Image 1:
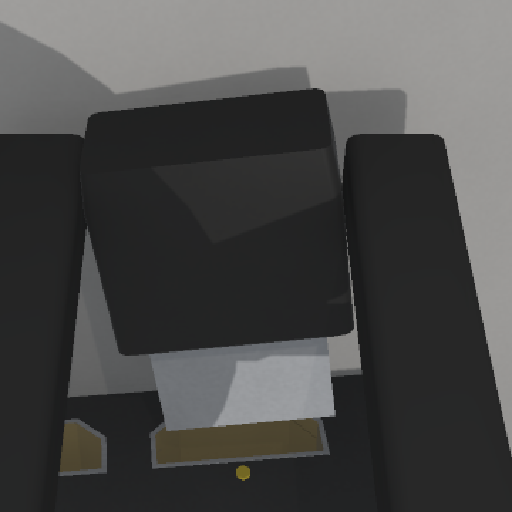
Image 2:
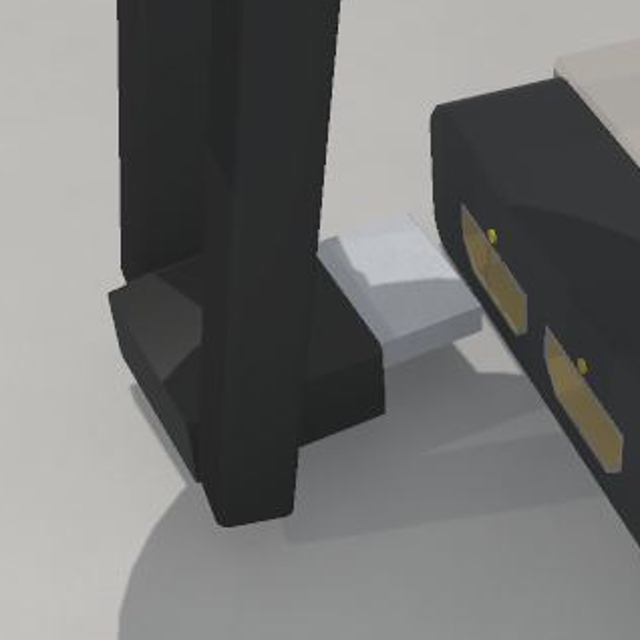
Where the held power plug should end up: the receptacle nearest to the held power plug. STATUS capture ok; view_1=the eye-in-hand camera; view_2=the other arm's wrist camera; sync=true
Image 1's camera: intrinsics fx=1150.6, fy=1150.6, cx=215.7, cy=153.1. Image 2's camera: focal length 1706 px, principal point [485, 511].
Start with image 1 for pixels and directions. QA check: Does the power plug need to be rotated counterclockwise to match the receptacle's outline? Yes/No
Yes
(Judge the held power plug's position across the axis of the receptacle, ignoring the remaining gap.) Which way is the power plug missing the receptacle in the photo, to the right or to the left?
It's missing it to the right.
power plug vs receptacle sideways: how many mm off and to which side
1.7 mm, right
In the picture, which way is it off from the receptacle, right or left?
right
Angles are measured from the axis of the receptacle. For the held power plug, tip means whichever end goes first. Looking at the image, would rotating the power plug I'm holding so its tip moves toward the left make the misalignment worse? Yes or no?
No
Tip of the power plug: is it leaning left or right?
Right.
